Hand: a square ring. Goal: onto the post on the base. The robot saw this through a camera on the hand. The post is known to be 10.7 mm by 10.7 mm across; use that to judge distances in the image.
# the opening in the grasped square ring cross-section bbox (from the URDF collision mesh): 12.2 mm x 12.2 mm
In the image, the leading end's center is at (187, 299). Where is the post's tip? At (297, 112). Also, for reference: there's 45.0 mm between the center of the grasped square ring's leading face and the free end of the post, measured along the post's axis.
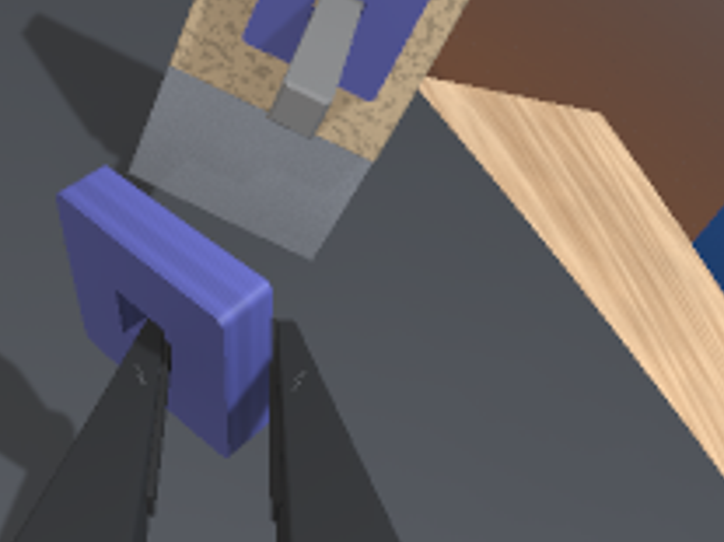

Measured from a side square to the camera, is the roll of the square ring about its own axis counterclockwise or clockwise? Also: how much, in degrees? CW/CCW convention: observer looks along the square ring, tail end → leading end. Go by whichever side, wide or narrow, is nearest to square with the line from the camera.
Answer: counterclockwise, 33.3°
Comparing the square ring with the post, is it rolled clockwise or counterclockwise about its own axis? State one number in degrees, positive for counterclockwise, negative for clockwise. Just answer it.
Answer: +19.1
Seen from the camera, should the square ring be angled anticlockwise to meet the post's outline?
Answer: No
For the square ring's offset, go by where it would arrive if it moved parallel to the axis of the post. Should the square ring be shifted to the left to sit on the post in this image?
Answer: No
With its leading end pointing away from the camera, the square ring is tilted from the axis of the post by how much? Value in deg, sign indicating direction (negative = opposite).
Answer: -14.5
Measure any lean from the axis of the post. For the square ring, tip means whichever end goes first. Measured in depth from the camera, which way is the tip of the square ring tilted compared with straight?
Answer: Toward the camera
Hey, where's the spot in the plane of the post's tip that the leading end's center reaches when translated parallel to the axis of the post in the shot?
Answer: (252, 157)
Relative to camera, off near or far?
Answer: Far
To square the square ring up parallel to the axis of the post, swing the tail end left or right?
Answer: right
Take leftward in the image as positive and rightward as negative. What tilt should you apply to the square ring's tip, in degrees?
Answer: 26.3°
